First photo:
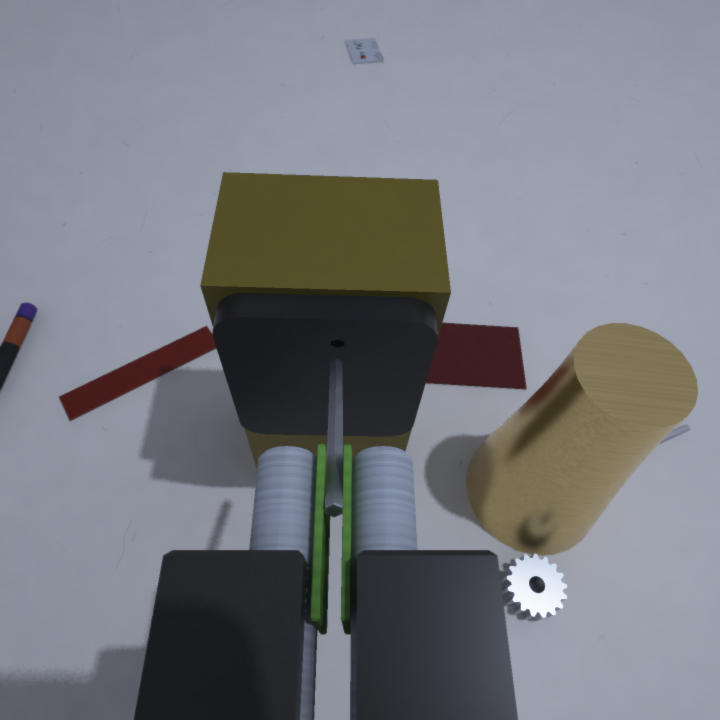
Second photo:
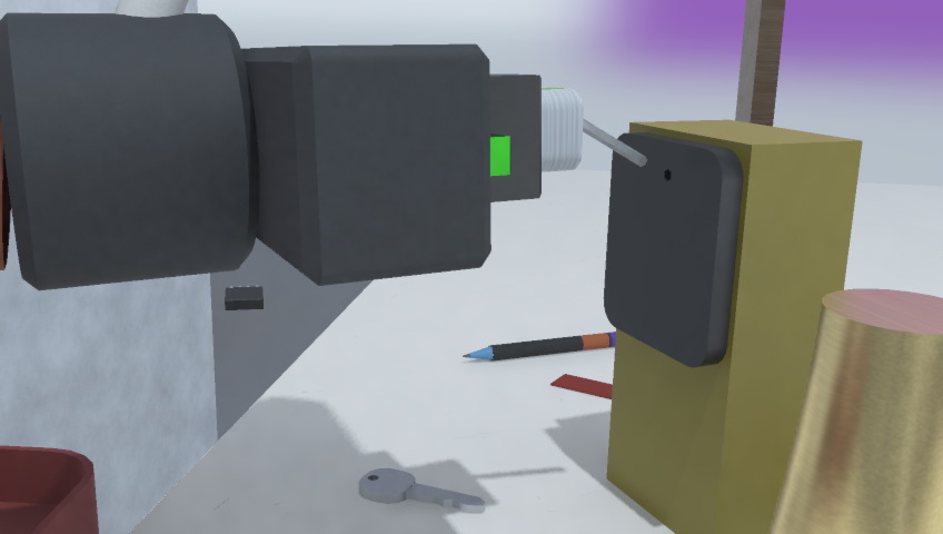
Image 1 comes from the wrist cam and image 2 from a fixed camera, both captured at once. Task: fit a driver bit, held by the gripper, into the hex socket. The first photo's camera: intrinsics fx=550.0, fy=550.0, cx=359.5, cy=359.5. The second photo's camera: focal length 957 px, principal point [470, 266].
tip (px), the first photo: [336, 364]
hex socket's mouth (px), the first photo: [337, 343]
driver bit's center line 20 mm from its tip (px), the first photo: [335, 412]
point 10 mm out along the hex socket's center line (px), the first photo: [336, 377]
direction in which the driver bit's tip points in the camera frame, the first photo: [-0.03, -0.50, 0.87]
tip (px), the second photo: [643, 162]
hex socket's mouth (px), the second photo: [667, 175]
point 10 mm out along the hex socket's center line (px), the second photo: [640, 176]
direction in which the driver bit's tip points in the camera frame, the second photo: [0.79, 0.38, 0.48]
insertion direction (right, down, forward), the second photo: [0.91, -0.08, 0.41]
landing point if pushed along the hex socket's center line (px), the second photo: [668, 161]
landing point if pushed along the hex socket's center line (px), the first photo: [337, 333]
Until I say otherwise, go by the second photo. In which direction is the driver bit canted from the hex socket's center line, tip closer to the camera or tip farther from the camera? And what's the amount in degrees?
6° farther
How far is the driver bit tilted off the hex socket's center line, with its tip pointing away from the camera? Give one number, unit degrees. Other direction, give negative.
6
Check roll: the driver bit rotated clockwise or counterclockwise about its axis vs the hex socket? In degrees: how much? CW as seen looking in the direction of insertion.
3° counterclockwise
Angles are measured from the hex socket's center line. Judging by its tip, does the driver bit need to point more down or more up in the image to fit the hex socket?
up
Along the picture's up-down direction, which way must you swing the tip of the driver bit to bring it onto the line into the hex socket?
Upward
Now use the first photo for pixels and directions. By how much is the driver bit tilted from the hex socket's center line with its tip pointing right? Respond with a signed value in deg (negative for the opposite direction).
0
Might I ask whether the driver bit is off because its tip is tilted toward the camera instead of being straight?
No
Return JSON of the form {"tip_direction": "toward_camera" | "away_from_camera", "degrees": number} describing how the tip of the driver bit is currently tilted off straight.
{"tip_direction": "away_from_camera", "degrees": 28}
